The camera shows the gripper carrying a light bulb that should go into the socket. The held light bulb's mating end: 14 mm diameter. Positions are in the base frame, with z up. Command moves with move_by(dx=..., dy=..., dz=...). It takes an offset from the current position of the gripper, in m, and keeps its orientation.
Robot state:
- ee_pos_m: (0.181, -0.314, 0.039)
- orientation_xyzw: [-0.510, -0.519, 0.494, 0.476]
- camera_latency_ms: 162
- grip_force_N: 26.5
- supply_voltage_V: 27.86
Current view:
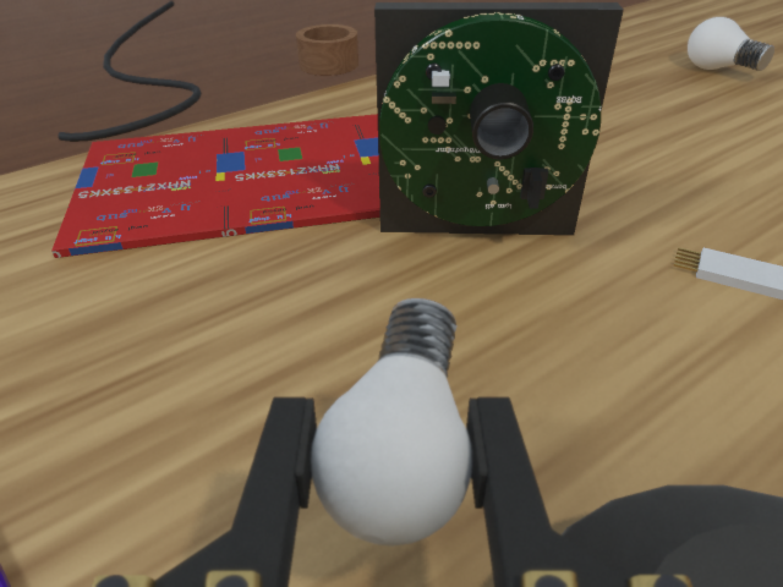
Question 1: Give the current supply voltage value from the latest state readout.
27.86 V

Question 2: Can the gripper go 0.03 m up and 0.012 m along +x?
move_by(dx=0.012, dy=0.000, dz=0.030)
